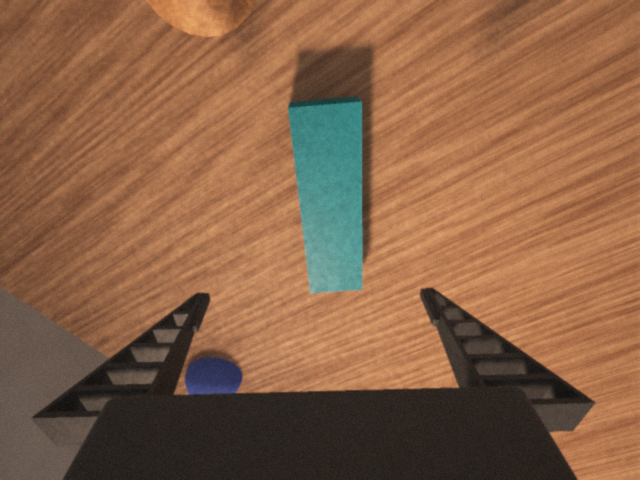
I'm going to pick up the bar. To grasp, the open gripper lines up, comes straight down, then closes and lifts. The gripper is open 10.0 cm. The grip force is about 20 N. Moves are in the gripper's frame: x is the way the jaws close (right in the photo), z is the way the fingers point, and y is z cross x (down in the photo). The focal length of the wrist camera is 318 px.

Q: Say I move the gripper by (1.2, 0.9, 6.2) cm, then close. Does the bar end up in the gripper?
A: Yes

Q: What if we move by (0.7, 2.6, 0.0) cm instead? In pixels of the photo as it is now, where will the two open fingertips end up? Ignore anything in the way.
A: (232, 333) and (424, 328)

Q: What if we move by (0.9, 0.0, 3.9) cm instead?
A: (244, 249) and (416, 246)
